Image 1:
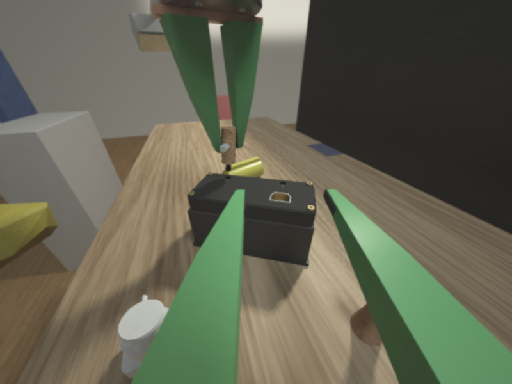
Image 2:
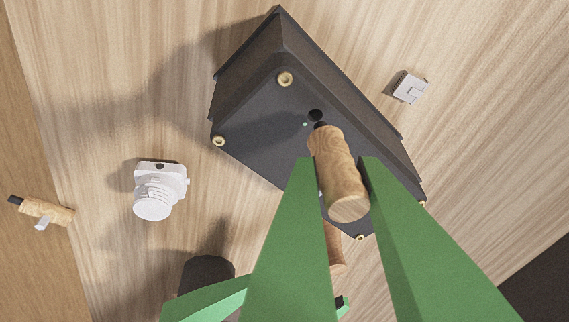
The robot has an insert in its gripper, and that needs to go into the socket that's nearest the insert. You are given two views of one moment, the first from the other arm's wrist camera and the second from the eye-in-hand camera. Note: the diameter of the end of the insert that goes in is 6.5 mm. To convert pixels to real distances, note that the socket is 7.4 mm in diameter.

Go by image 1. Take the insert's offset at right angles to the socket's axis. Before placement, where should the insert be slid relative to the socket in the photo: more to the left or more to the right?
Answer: It should be slid more to the left.
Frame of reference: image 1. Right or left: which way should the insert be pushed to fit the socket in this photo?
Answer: It should be pushed to the left.
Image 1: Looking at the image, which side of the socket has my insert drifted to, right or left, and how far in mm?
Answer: Right, 1.3 mm
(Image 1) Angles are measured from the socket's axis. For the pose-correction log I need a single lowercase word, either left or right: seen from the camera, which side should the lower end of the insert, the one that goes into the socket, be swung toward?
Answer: right
